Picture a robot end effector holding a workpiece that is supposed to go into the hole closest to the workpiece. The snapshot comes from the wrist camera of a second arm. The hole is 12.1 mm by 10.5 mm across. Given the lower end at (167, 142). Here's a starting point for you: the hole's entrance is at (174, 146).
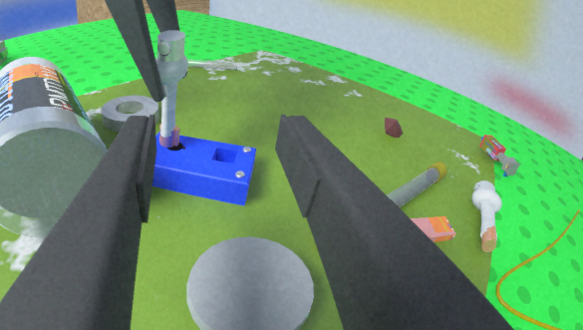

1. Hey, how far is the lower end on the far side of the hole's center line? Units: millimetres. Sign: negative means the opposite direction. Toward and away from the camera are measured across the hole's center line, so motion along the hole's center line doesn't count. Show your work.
Lower end at (167, 142), hole at (174, 146)
Gap along the axis ≈ 2.5 mm
Pushed straight in, it lands at (168, 146)
Its miss has a component of 0.4 px away from the camera
Scale that way ≈ 0.9 px/mm
Offset = 0.4 / 0.9 = 0.4 mm
Answer: 0.4
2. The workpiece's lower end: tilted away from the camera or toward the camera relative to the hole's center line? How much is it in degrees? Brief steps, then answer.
Lower end at (167, 142)
50 mm back along its center line: (170, 67)
If it were straight, that would be at (166, 63)
The difference has a component of 3.0 px toward the camera
At about 0.59 px/mm, that's 3.0 / 0.59 = 5.1 mm
Its top leans asin(5.1 / 50) = 6° that way, so its lower end points away from the camera
Answer: 6° away
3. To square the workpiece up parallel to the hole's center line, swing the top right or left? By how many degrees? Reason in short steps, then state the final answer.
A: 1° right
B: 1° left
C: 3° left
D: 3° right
Lower end at (167, 142)
50 mm back along its center line: (170, 67)
If it were straight, that would be at (166, 63)
The difference has a component of 4.2 px right
At about 1.89 px/mm, that's 4.2 / 1.89 = 2.2 mm
Its top leans asin(2.2 / 50) = 3° that way, so its lower end points left
Answer: C
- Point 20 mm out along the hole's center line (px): (174, 117)
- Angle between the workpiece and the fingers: 23°
